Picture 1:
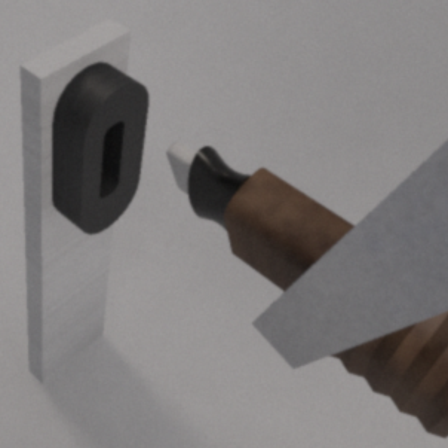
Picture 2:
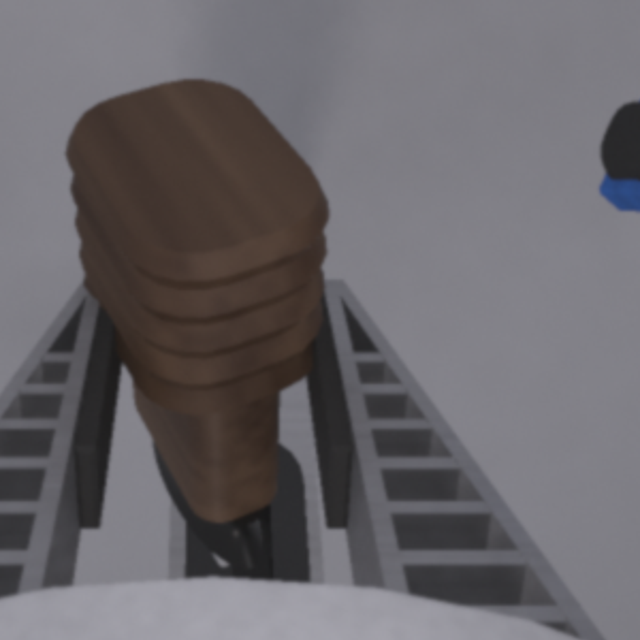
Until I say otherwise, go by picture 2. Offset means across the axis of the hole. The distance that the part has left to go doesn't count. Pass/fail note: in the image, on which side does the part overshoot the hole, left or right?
Left

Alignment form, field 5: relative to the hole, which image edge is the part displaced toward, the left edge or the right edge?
Left edge

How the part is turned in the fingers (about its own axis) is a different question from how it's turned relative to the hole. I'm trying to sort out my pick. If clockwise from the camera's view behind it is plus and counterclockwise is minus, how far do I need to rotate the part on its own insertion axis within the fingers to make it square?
25.2°

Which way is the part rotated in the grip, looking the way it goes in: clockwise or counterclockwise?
counterclockwise

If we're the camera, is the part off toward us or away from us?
toward us

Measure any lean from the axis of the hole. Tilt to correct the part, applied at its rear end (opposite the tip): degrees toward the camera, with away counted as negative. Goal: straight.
1.9°

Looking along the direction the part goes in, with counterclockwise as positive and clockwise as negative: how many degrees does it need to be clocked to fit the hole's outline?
-25.2°

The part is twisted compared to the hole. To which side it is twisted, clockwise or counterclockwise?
Counterclockwise
